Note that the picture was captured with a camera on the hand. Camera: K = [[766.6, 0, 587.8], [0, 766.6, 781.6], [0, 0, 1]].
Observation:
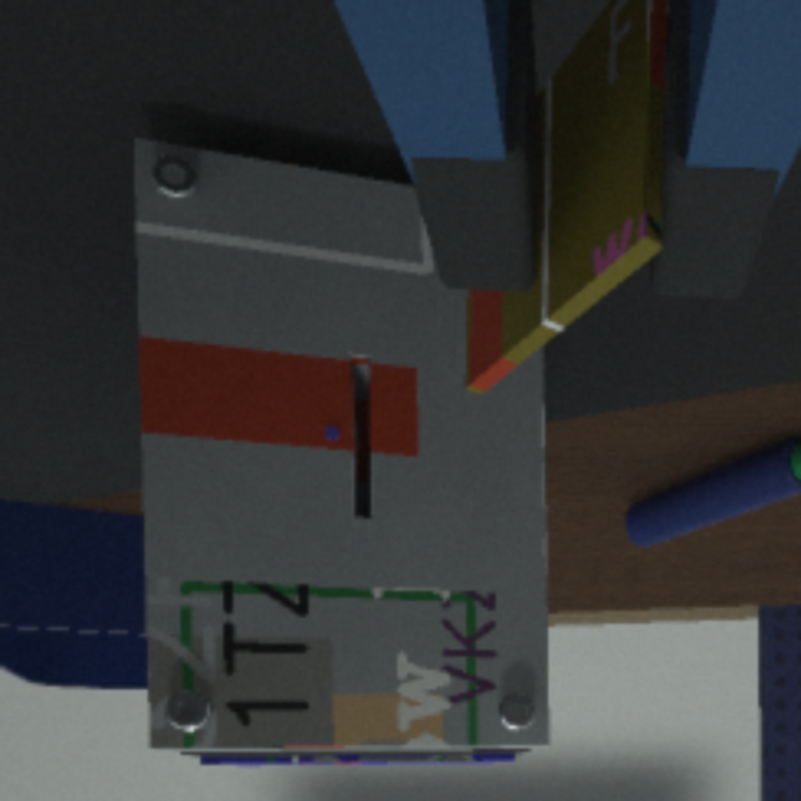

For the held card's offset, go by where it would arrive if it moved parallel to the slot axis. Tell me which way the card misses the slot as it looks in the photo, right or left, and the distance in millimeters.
Right, 13.4 millimeters
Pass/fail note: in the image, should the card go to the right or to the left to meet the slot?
To the left
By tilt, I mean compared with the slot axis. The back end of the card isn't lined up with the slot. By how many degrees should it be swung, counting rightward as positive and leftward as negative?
-22°
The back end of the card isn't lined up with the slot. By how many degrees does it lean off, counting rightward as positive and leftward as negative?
+22°
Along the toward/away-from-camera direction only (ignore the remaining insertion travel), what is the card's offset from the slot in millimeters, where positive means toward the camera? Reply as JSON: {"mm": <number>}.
{"mm": -5.8}
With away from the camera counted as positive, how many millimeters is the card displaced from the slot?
5.8 mm
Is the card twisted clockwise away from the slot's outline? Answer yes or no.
Yes
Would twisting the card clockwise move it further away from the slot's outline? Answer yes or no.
Yes
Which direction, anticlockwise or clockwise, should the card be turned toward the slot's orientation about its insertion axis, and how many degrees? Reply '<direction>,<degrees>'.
anticlockwise,2
